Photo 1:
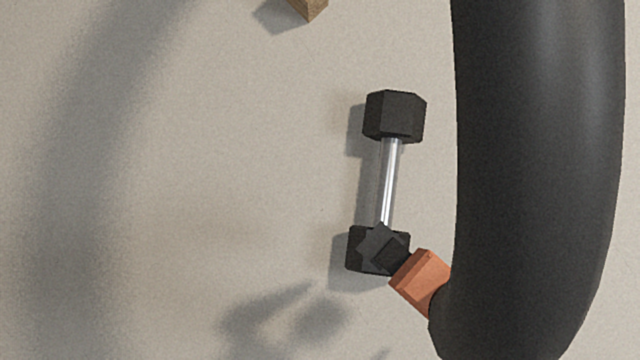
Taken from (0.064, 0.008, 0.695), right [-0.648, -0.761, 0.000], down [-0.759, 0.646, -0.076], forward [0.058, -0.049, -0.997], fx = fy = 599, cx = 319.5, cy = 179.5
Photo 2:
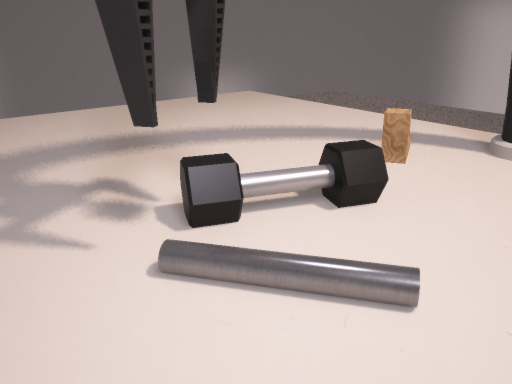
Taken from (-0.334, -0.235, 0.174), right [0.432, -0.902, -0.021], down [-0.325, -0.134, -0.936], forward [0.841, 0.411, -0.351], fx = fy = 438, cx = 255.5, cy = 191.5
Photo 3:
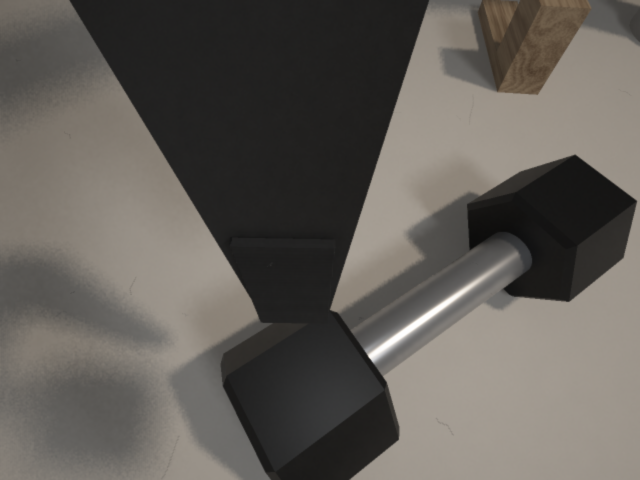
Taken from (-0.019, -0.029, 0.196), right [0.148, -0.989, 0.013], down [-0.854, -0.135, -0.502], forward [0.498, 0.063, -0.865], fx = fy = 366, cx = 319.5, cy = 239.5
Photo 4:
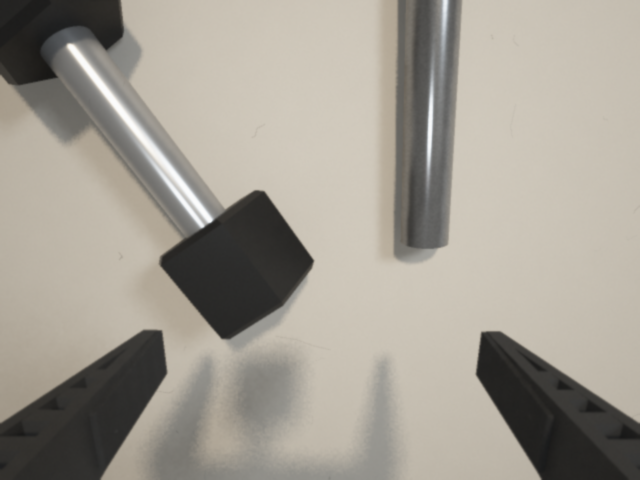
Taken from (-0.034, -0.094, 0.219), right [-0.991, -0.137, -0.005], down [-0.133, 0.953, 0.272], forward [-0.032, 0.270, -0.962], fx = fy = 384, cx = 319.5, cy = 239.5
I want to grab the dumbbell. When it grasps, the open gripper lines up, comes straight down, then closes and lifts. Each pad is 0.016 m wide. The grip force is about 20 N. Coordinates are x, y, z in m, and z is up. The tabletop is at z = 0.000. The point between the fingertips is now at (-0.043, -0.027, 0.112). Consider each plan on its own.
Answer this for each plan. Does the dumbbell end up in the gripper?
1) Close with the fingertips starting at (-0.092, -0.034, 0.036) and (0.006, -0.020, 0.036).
No.
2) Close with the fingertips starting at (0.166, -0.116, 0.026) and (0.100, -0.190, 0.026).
No.
